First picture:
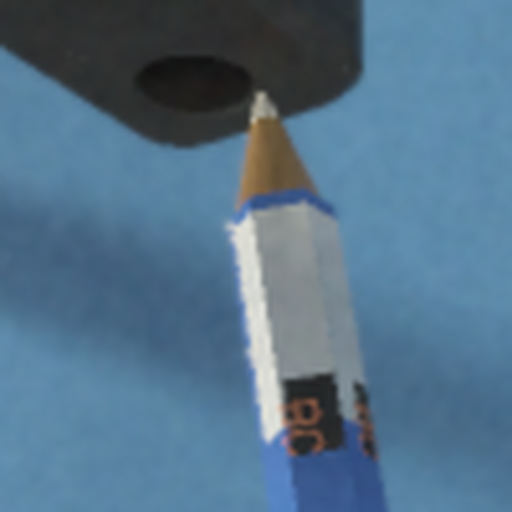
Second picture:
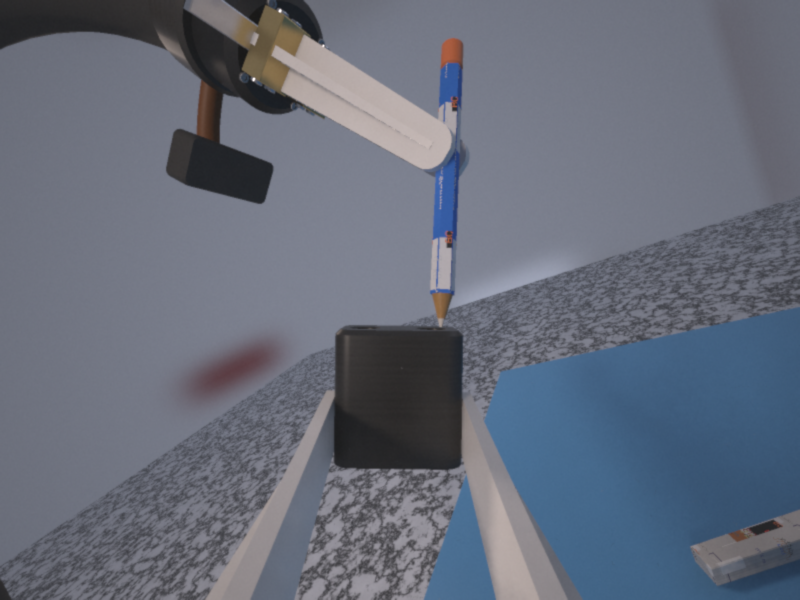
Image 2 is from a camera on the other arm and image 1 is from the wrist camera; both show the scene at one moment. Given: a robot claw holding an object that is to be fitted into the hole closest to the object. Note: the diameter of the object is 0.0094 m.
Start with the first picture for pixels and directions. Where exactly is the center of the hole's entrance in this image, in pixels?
[195, 88]
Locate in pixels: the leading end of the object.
[261, 95]
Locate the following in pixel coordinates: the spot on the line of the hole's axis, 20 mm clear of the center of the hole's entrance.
[186, 291]
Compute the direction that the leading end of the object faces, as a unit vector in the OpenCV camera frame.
[-0.16, -0.88, 0.44]
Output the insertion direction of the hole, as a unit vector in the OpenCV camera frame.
[0.00, -0.92, 0.40]
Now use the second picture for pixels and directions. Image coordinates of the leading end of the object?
[441, 327]
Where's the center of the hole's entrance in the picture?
[431, 328]
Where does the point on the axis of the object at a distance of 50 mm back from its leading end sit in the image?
[446, 202]
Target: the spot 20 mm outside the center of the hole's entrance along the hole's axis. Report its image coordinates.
[432, 274]
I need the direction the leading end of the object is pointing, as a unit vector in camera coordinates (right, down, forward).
[-0.06, 0.99, -0.16]
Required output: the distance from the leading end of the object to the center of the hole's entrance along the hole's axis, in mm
0 mm
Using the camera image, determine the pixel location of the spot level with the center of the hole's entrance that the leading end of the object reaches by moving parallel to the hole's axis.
[441, 327]
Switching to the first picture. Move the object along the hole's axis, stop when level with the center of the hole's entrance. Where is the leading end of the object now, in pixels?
[261, 93]
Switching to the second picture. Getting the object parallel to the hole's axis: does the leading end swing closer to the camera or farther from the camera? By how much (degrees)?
Farther, 10°
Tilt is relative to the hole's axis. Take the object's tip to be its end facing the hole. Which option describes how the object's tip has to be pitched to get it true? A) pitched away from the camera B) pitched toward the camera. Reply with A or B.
A
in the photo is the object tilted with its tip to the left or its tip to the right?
left
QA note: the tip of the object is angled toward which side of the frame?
Left
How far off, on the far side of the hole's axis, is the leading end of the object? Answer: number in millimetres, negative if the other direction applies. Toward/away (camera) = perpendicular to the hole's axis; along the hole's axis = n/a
5
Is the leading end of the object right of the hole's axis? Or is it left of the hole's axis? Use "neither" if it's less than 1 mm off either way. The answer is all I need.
Right
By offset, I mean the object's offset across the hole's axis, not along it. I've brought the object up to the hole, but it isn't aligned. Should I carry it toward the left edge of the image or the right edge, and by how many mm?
The left edge, 4 mm
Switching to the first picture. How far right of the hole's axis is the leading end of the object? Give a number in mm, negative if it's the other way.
6
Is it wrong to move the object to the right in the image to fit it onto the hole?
Yes
